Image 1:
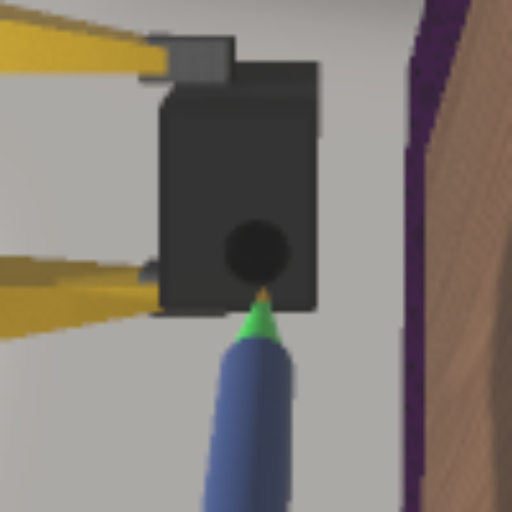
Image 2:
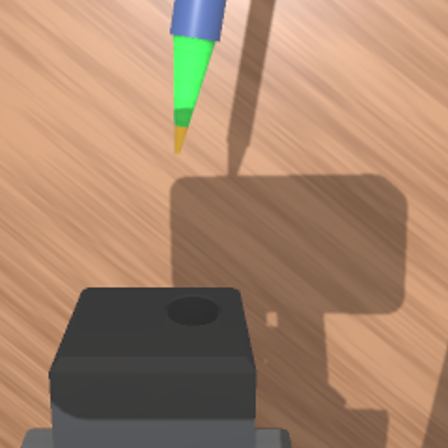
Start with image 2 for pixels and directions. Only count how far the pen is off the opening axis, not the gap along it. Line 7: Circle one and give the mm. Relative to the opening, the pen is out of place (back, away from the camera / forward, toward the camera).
Back, away from the camera, 2 mm
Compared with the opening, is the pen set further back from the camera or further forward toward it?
Further back
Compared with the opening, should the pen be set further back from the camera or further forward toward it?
Further forward
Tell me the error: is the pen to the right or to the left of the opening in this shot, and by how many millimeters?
To the left, 3 millimeters
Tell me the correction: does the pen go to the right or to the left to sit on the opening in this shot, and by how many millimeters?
To the right, 3 millimeters
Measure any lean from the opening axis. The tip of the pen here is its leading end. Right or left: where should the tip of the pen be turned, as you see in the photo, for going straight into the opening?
right
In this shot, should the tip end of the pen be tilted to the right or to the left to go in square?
It should be tilted to the right.
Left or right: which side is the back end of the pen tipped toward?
Right
